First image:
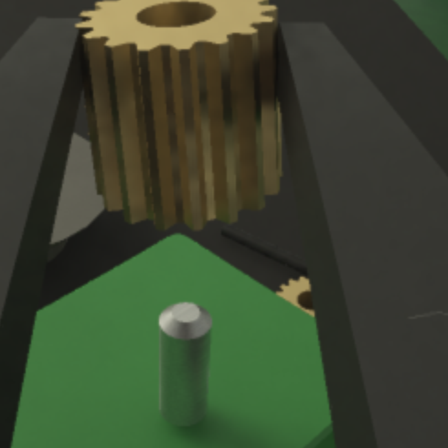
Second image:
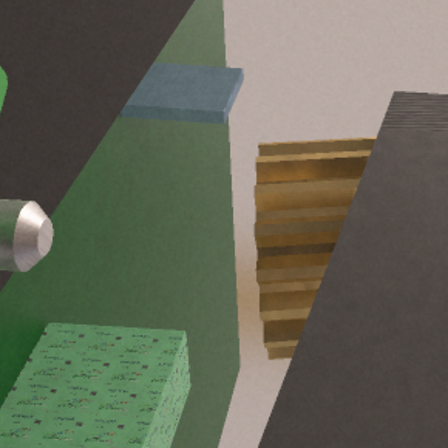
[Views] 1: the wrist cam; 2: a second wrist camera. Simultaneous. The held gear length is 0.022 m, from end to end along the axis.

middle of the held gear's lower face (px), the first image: (189, 180)
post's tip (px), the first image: (185, 312)
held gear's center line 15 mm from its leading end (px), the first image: (180, 68)
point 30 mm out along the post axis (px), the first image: (190, 133)
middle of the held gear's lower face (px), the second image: (266, 249)
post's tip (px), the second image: (45, 237)
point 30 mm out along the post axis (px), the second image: (333, 255)
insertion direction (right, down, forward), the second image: [-1.00, -0.07, -0.03]
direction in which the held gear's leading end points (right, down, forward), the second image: [-0.99, 0.05, -0.10]
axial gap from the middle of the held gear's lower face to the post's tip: 22.9 mm
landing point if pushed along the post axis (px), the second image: (46, 235)
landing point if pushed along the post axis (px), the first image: (185, 310)
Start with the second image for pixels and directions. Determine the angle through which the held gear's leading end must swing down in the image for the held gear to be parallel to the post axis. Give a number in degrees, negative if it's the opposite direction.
-7
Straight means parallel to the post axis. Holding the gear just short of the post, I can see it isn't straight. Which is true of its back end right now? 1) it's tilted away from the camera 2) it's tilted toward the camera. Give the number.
1
